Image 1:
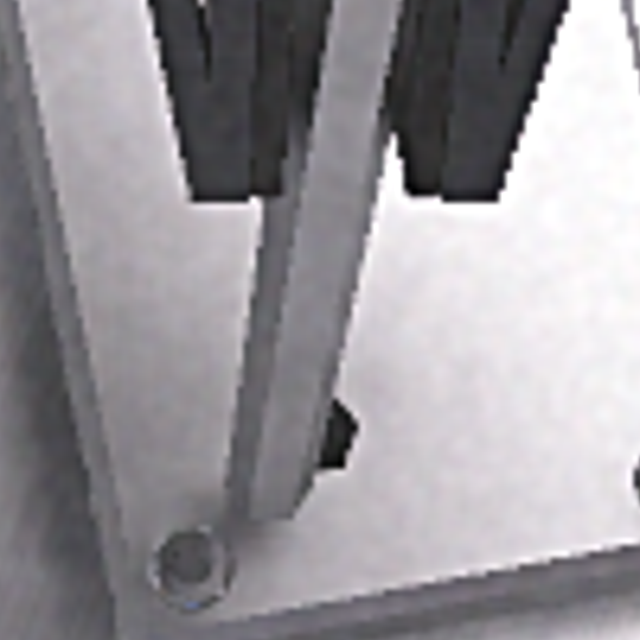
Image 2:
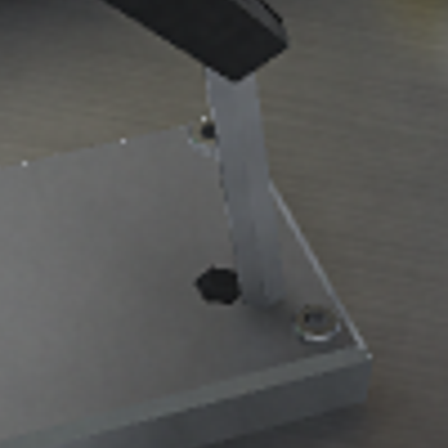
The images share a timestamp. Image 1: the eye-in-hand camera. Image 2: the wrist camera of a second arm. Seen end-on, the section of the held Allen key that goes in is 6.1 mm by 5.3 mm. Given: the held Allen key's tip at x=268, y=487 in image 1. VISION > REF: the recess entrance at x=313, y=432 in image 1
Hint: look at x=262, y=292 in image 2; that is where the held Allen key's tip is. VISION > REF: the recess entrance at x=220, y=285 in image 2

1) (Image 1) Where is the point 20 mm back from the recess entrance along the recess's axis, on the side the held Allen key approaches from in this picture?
x=340, y=338

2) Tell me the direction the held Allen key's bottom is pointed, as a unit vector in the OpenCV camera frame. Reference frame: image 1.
[-0.02, 0.29, 0.96]

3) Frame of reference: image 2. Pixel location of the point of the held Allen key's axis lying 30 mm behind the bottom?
x=236, y=117

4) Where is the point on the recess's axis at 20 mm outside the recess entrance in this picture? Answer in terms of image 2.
x=230, y=170

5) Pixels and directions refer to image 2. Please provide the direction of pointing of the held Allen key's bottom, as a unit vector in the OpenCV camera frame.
[0.13, 0.65, 0.75]

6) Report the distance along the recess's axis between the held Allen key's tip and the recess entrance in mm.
2 mm

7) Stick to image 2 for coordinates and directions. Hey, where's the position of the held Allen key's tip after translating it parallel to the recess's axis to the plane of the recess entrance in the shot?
x=261, y=301

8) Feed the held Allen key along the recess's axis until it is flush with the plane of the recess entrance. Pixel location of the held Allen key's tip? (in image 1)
x=266, y=494

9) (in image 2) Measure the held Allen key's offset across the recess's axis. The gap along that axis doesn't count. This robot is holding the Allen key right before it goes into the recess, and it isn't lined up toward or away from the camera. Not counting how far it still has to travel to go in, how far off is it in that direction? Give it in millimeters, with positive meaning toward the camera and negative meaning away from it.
+2 mm

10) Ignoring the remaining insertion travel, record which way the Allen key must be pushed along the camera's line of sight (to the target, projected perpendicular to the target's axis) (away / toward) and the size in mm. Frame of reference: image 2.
Away, 2 mm

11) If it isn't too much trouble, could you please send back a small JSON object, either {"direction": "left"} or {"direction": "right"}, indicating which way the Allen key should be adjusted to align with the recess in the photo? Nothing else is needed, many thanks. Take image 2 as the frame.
{"direction": "left"}

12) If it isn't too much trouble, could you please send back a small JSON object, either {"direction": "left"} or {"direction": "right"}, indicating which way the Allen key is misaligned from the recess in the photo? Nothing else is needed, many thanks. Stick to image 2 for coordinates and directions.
{"direction": "right"}

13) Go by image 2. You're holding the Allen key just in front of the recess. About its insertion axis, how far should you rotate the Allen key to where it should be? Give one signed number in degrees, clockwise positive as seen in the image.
-11°

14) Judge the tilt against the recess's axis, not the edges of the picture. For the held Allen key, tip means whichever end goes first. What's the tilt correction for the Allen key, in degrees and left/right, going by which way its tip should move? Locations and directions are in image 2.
10° left

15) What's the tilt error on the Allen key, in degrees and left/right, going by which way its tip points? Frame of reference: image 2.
10° right

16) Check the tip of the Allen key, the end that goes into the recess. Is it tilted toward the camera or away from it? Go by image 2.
Away from it

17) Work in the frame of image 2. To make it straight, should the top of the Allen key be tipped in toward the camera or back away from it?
It should be tipped 2 degrees back away from the camera.

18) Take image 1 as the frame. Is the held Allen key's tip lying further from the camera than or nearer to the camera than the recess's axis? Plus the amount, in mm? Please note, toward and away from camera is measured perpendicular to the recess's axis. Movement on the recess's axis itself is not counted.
Nearer, 5 mm
